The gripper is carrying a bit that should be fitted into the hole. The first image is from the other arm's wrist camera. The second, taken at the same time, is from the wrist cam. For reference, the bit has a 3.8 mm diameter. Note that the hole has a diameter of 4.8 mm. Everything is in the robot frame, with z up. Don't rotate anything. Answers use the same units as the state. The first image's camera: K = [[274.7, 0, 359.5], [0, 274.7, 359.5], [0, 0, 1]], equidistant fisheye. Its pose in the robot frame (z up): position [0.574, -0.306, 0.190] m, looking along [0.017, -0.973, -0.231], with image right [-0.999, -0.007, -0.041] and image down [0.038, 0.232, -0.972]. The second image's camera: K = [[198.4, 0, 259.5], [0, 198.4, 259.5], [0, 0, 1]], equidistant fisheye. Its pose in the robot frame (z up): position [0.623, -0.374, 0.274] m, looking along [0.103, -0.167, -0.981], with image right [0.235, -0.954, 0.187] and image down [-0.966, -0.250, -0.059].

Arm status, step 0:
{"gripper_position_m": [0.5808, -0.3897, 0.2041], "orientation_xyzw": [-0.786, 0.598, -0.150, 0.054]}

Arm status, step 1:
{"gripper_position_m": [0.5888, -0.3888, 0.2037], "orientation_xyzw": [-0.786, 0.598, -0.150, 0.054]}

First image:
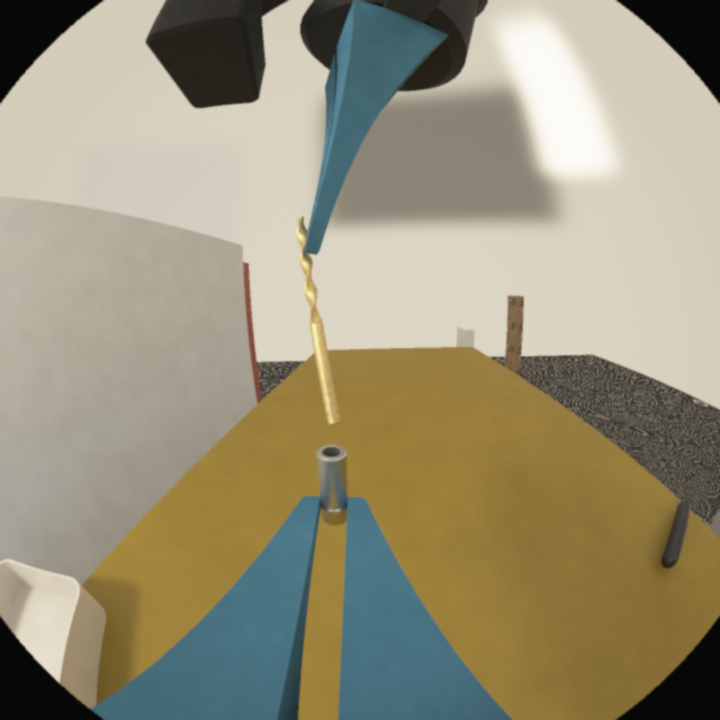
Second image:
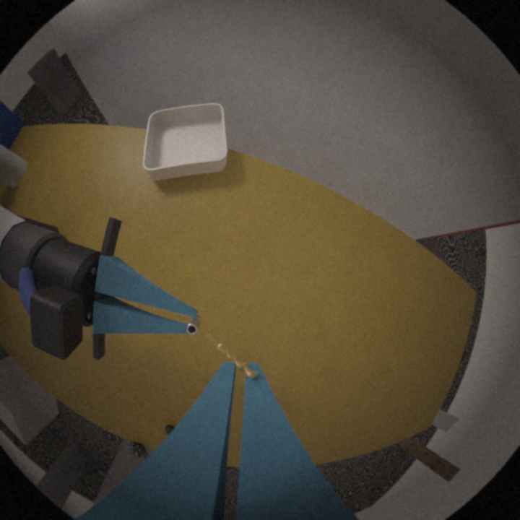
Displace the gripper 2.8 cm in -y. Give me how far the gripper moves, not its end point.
[0.0000, -0.0280, 0.0000]
